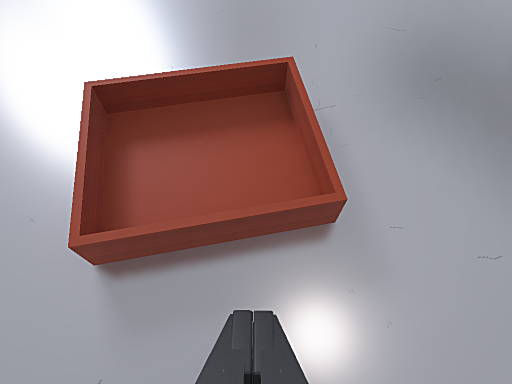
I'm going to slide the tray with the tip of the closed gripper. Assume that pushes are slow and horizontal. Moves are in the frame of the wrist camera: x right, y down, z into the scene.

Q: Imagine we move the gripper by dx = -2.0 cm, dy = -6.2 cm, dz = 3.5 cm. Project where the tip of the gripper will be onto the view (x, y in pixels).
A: (213, 171)

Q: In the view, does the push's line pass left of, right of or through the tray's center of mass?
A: Through it

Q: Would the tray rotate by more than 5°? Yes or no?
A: No
